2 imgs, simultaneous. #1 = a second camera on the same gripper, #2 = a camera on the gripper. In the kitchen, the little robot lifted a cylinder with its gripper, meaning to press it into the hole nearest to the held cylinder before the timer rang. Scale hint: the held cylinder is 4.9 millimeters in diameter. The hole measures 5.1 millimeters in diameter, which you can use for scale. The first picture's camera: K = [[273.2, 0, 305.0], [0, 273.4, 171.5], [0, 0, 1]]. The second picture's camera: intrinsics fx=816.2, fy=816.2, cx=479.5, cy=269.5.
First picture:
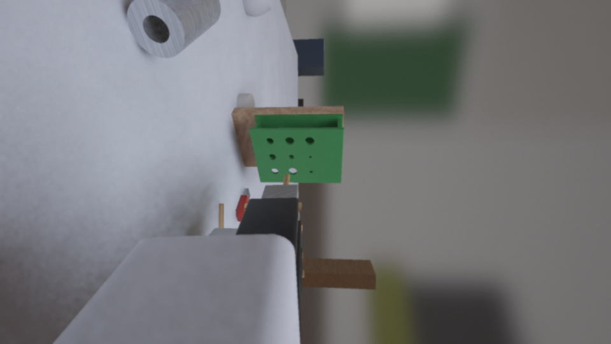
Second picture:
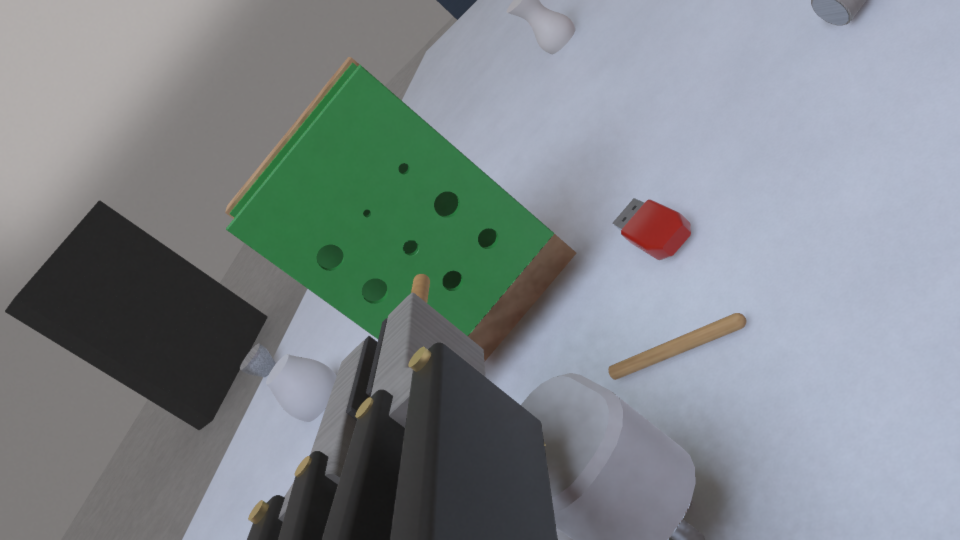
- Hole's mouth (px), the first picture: [291, 157]
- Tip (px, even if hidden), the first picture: [287, 176]
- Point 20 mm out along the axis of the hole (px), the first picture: [288, 170]
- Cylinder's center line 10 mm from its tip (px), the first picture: [286, 181]
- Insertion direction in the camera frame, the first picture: [0.06, -0.66, 0.75]
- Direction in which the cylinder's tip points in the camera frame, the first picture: [0.00, -0.42, 0.91]
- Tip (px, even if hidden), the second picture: [421, 280]
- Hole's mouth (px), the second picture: [410, 248]
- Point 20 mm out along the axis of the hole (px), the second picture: [421, 263]
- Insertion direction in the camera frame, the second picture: [-0.24, -0.26, 0.93]
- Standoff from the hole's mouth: 30.6 mm
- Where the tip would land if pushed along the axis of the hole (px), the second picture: [405, 255]
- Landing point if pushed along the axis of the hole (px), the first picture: [290, 154]
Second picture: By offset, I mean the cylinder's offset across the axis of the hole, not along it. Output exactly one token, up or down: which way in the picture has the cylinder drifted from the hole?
down
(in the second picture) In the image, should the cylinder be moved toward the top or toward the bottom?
Top
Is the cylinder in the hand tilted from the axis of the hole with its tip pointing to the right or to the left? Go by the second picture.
Right
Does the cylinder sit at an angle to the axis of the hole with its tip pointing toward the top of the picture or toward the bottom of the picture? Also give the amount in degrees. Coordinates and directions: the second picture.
9 degrees up
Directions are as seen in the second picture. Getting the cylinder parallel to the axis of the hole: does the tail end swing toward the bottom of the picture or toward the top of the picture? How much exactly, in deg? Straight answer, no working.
9 degrees up
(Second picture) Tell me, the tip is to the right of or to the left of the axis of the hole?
Left
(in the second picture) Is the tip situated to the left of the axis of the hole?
Yes
